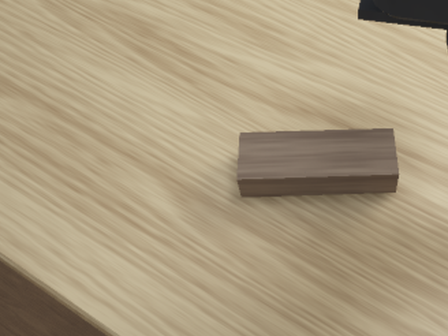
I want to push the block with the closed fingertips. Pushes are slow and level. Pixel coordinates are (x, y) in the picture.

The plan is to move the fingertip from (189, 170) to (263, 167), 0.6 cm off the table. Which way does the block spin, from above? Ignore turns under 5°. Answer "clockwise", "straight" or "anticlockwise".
straight
